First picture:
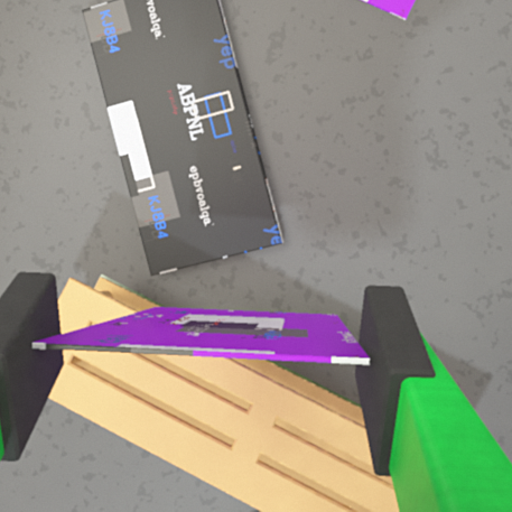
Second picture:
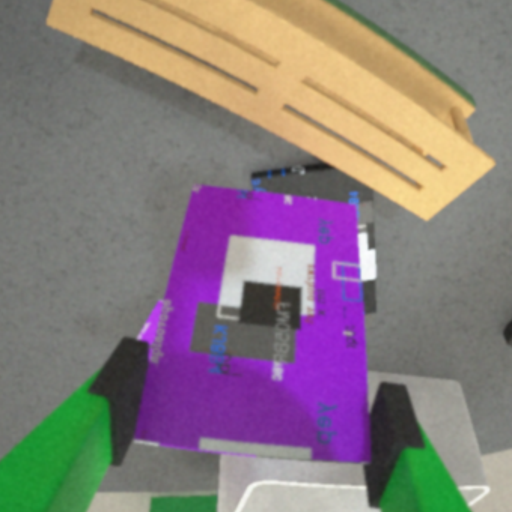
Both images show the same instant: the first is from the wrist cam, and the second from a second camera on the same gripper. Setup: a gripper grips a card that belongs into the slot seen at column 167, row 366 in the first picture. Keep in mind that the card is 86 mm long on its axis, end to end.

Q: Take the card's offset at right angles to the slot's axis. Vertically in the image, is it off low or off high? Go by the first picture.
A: High
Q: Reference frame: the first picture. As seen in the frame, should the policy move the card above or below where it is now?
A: Below
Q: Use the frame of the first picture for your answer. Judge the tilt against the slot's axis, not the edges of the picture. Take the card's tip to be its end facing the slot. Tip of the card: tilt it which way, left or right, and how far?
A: 2° to the left
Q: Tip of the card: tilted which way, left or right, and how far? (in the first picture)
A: 2° to the right
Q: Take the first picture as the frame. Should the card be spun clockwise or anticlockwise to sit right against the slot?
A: clockwise
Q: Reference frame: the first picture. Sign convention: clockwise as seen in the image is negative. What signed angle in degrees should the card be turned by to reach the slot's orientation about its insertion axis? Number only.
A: -24
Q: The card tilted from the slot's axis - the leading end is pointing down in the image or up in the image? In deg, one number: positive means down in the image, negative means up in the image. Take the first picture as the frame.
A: -1
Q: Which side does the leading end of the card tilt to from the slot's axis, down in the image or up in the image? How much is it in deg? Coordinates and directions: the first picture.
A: Up, 1 degree
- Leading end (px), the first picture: (245, 312)
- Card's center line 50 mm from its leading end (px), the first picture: (224, 329)
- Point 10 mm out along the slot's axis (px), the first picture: (161, 371)
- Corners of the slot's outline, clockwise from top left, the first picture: (90, 321), (251, 404), (247, 412), (86, 329)
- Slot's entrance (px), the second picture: (357, 149)
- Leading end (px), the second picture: (275, 194)
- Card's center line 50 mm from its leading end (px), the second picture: (263, 322)
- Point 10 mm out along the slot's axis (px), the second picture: (357, 169)
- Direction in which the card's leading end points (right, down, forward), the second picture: [0.04, -0.78, 0.62]
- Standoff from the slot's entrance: 8.1 mm
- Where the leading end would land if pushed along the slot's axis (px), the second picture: (277, 178)
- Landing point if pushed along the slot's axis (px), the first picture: (246, 310)
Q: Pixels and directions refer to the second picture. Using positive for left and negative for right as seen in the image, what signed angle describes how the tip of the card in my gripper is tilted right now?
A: 2°
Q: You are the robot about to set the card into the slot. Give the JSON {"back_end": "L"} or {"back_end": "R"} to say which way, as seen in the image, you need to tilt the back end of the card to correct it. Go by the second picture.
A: {"back_end": "L"}
